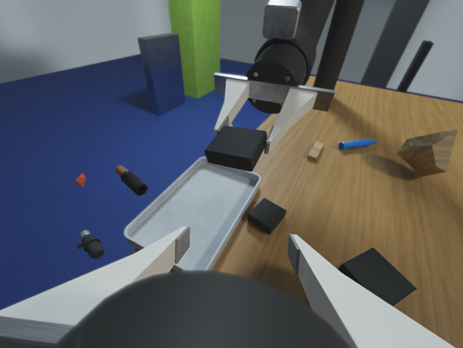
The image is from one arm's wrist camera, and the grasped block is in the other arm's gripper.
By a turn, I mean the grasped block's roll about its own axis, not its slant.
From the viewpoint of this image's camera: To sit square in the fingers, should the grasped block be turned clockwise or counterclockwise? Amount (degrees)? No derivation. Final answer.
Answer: clockwise, 8°
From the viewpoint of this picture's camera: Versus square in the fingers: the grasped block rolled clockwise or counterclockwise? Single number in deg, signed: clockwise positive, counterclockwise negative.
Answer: -8
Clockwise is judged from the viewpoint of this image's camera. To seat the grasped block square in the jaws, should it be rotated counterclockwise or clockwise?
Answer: clockwise
